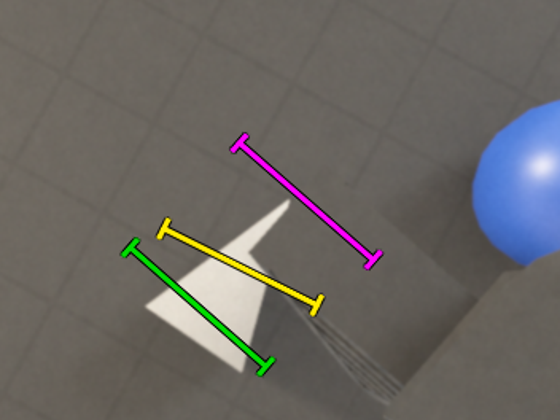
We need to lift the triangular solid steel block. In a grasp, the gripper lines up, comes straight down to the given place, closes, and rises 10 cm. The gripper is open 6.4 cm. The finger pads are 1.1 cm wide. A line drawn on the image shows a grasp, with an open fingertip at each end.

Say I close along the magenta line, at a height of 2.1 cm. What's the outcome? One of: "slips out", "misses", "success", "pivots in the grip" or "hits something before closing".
misses
